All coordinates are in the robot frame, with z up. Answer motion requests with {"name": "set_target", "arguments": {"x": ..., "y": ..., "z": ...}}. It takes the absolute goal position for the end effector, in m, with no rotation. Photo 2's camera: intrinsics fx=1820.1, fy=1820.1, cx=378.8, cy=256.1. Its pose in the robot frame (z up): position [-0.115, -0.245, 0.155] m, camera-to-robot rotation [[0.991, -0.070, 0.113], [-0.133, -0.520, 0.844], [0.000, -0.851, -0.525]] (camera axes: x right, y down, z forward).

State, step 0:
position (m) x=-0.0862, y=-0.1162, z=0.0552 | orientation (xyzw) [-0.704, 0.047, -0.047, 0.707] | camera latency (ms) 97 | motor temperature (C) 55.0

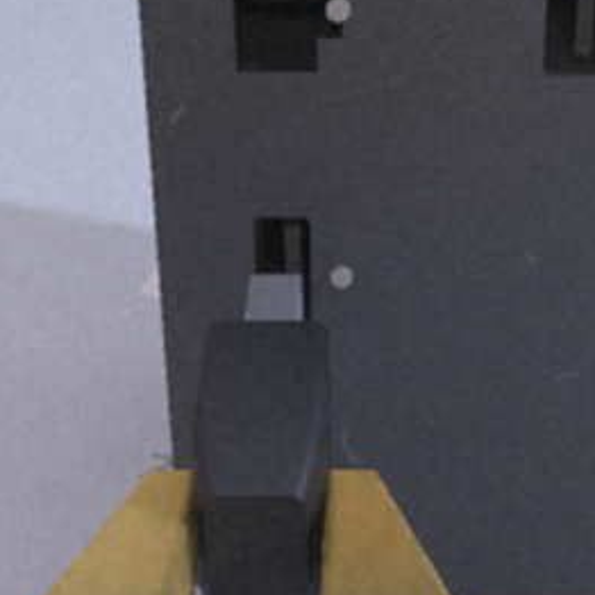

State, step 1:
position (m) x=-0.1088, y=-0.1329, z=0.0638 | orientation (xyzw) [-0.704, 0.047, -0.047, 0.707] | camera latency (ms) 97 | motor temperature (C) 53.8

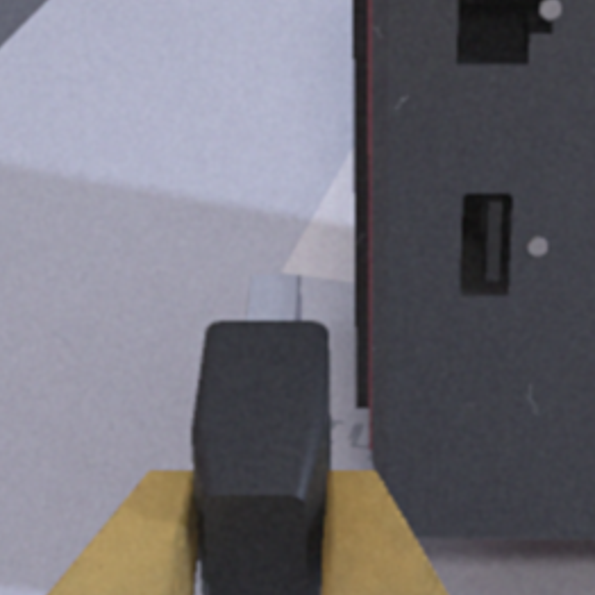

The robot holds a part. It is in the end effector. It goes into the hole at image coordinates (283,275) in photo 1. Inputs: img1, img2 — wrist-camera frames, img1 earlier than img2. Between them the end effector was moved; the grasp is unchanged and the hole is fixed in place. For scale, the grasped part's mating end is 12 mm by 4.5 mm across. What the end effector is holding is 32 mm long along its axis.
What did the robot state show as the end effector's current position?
x=-0.1088, y=-0.1329, z=0.0638

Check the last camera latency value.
97 ms
